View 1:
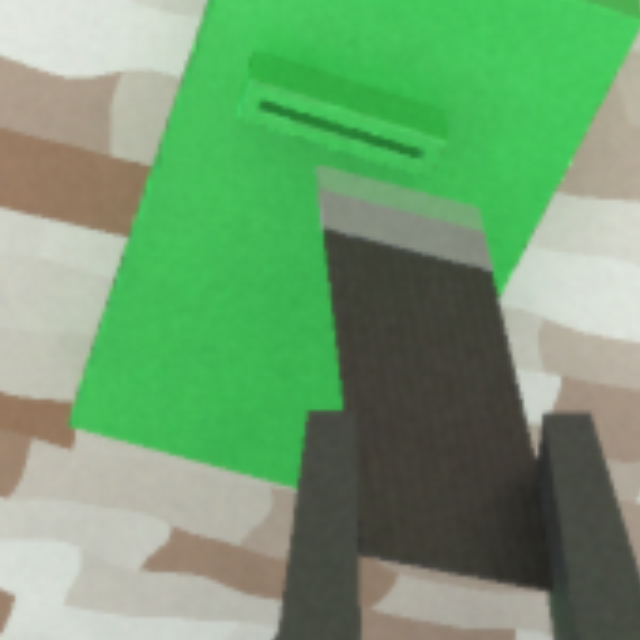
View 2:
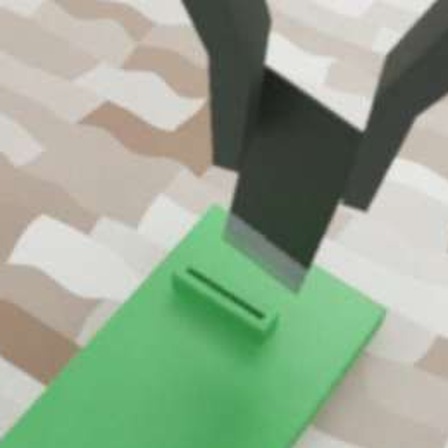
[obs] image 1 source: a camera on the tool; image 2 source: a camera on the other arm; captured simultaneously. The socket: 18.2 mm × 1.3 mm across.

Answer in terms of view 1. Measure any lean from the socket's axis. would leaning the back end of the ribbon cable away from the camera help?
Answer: no

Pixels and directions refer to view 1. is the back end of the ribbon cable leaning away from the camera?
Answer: yes

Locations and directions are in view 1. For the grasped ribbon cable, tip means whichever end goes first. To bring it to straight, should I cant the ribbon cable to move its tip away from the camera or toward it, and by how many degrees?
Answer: Tip away from the camera, 2.2°

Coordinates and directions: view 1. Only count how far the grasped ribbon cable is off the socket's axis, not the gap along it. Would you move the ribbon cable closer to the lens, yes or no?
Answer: No

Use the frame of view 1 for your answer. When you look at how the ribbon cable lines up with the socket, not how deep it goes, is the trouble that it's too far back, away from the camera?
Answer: No

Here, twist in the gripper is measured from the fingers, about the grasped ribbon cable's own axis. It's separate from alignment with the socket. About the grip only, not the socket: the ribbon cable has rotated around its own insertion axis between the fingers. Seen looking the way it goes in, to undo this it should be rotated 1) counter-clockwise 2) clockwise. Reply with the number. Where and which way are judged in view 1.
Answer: 1

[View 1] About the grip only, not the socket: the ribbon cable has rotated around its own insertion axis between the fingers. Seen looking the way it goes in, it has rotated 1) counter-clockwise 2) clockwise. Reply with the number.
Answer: 2

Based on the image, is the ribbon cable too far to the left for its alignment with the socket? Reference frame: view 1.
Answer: No

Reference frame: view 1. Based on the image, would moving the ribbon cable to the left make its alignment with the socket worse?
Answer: No

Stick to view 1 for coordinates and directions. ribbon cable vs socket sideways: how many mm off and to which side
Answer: 6.2 mm, right

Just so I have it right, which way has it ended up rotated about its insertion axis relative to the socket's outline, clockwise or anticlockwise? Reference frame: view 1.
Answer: Clockwise

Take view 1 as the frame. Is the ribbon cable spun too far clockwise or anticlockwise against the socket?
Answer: clockwise

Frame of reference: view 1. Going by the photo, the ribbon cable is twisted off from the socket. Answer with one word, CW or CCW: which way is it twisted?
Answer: CW

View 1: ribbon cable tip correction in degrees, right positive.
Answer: 7.1
